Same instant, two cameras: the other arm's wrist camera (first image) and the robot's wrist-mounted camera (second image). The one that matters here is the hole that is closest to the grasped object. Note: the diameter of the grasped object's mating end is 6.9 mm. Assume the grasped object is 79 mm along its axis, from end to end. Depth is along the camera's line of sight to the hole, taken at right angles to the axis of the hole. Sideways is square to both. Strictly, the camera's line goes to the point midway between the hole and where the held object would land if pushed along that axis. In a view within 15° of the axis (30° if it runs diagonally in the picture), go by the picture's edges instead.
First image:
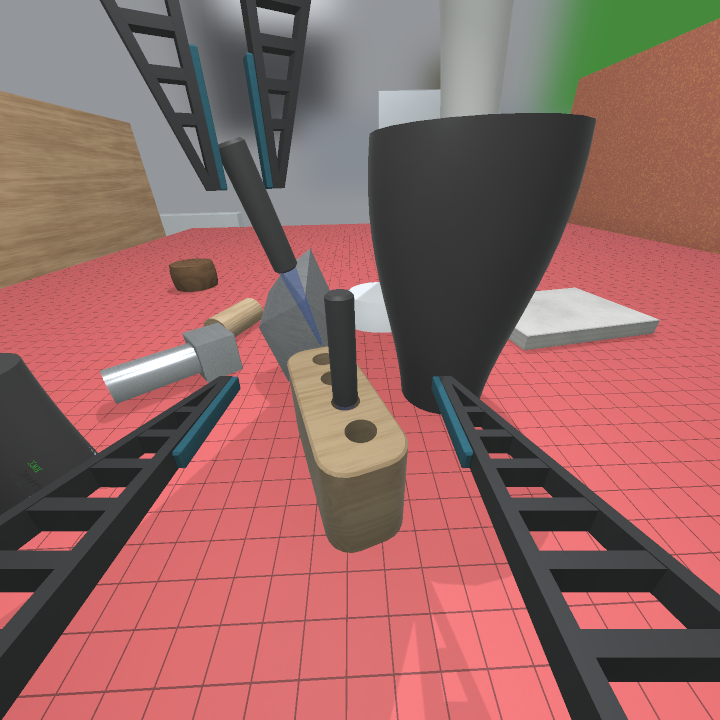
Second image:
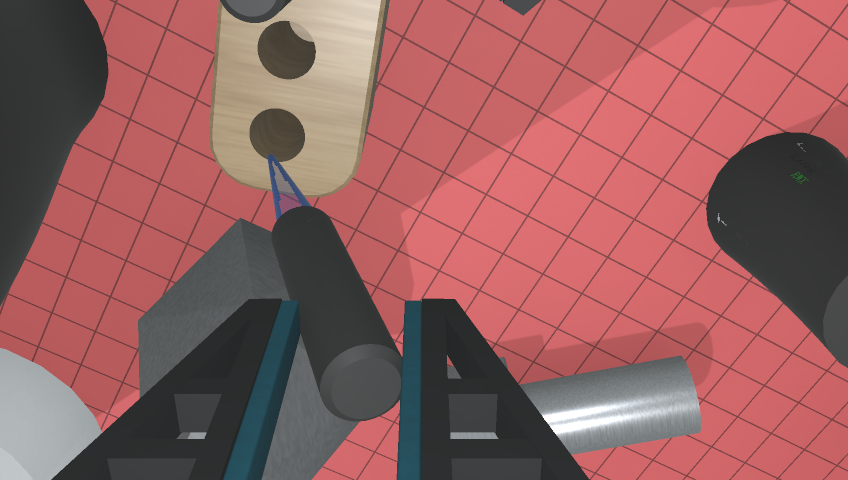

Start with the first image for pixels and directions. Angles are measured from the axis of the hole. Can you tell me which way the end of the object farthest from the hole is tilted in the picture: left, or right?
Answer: Left
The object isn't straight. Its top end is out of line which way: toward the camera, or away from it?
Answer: toward
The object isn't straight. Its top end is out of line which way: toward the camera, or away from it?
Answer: toward
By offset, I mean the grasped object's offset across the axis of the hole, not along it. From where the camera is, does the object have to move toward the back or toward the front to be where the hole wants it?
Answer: front
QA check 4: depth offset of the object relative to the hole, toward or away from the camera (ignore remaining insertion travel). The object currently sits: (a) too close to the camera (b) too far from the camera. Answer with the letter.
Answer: b
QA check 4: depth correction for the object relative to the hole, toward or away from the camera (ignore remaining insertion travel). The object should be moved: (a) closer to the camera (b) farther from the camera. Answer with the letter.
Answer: a
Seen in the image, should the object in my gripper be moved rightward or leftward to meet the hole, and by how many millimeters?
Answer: Rightward, 0.7 mm
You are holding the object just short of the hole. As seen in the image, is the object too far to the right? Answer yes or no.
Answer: No
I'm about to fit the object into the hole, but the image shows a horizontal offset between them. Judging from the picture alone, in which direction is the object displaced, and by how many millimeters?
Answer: Left, 0.7 mm.
